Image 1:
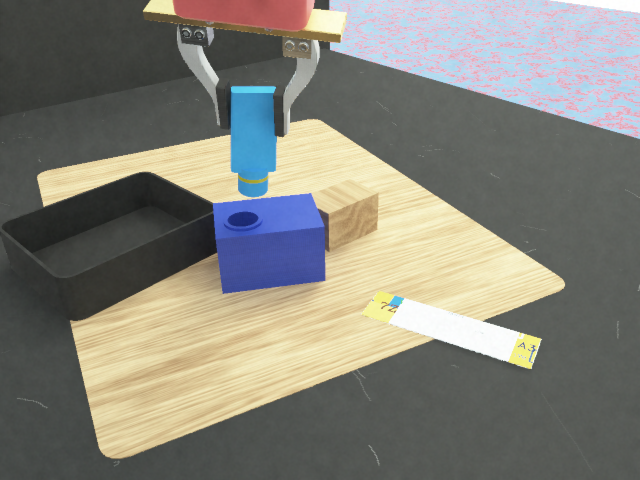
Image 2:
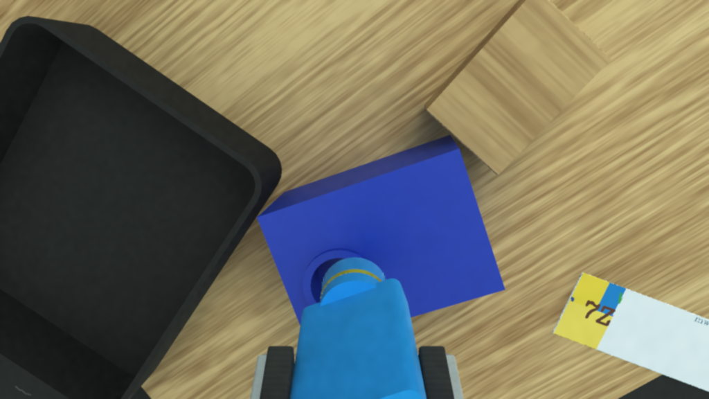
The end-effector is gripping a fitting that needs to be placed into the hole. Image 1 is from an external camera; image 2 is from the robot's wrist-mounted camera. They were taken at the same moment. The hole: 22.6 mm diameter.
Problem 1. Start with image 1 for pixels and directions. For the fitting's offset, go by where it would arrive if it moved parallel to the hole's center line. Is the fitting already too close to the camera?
No
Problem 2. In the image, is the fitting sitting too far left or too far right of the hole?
Right
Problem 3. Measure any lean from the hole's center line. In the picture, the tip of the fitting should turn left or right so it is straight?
right
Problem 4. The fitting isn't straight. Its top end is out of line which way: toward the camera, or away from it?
toward
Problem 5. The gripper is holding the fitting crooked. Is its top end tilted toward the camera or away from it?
toward
